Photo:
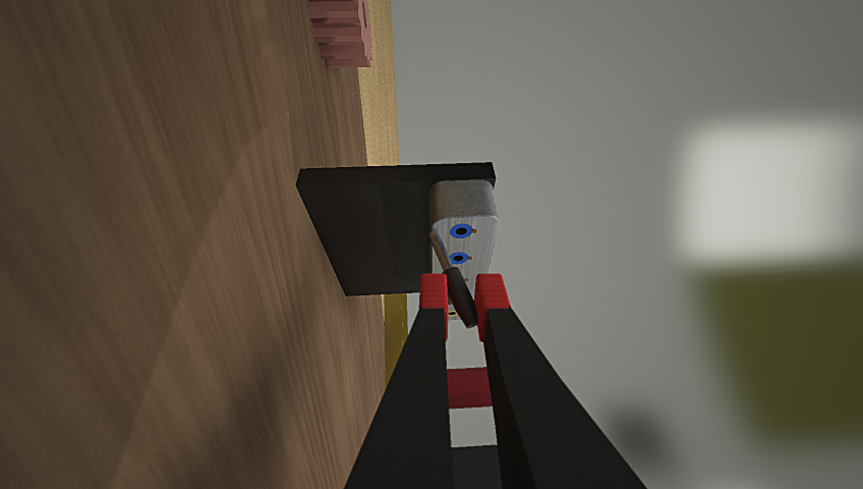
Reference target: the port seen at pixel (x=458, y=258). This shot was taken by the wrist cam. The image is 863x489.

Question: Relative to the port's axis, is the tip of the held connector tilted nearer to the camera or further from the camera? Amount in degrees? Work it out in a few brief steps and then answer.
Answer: If it were straight, the held connector would be seen about 51° from end-on
It's seen about 59° from end-on
Its tail end leans 59 - 51 = 8° further from the camera, so its tip points nearer to the camera
Final answer: 8 degrees nearer
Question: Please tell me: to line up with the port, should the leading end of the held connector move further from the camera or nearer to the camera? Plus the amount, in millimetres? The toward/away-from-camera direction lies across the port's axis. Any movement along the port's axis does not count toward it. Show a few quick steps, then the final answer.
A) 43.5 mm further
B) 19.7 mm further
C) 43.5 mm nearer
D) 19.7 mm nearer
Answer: Tip at (432, 232), port at (458, 258)
Gap along the axis ≈ 0.6 mm
Pushed straight in, it lands at (432, 231)
Its miss has a component of 28.8 px nearer to the camera
Scale that way ≈ 1.46 px/mm
Offset = 28.8 / 1.46 = 19.7 mm
Final answer: B
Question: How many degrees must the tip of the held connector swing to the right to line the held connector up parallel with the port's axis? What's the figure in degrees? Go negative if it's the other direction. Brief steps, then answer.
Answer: Tip at (432, 232)
30 mm back along its center line: (463, 302)
If it were straight, that would be at (437, 303)
The difference has a component of 25.4 px to the right
At about 2.99 px/mm, that's 25.4 / 2.99 = 8.5 mm
Its tail end leans asin(8.5 / 30) = 16° that way, so its tip points to the left
Final answer: 16
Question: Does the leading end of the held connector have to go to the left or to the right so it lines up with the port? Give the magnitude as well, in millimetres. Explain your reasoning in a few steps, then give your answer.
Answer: Tip at (432, 232), port at (458, 258)
Gap along the axis ≈ 0.6 mm
Pushed straight in, it lands at (432, 231)
Its miss has a component of 22.9 px to the left
Scale that way ≈ 2.45 px/mm
Offset = 22.9 / 2.45 = 9.3 mm
Final answer: 9.3 mm right
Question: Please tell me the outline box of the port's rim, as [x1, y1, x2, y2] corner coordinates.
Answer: [453, 255, 463, 261]
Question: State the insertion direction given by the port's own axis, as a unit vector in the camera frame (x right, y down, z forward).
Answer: [-0.06, -0.80, 0.59]
